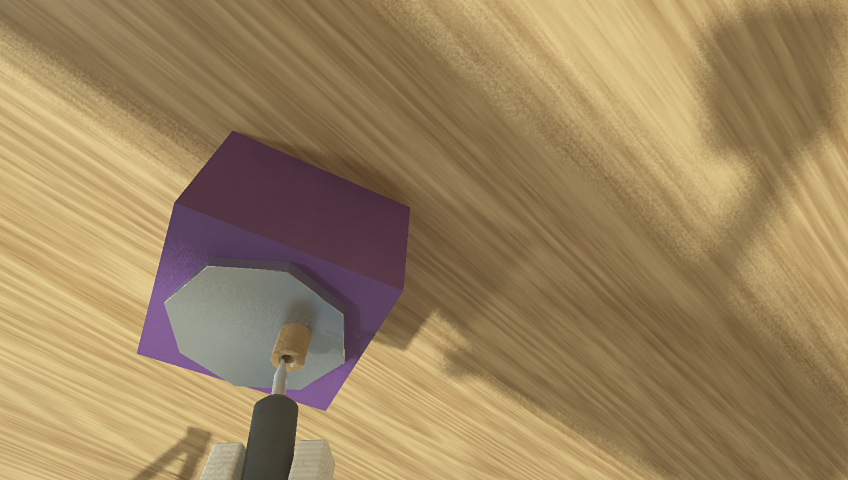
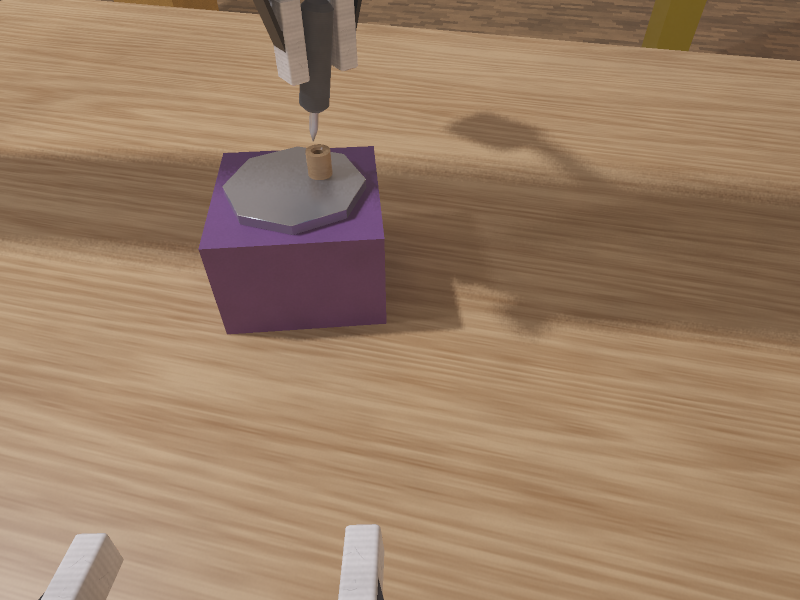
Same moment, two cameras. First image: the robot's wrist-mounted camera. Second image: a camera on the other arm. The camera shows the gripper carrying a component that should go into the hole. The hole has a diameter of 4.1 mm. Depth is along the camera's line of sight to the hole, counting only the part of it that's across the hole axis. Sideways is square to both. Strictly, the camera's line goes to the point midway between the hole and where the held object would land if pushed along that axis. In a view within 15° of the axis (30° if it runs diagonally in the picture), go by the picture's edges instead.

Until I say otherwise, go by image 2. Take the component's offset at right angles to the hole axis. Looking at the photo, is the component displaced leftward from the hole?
Yes
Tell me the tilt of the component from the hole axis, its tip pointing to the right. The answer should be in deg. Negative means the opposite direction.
-8
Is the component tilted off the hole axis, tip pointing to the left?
Yes
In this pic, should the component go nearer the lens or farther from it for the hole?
Nearer
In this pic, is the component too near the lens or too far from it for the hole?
Too far
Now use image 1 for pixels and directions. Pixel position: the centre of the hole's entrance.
(287,361)
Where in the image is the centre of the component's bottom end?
(283,359)
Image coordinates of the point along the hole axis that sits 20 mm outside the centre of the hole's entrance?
(269,419)
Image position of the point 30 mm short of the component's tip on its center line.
(269,458)
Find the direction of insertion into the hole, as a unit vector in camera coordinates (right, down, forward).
[0.01, -0.58, 0.81]
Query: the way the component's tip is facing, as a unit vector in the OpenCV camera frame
[-0.11, -0.62, 0.77]
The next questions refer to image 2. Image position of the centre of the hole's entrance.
(317,150)
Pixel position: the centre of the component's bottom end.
(313,141)
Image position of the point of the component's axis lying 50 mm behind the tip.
(317,11)
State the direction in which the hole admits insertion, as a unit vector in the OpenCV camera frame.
[0.00, 0.71, 0.71]
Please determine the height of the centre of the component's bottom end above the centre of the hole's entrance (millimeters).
2.5 mm
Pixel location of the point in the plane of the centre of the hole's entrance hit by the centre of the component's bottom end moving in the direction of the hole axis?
(313,146)
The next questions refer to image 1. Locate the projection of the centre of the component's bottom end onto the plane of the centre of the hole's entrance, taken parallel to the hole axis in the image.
(285,353)
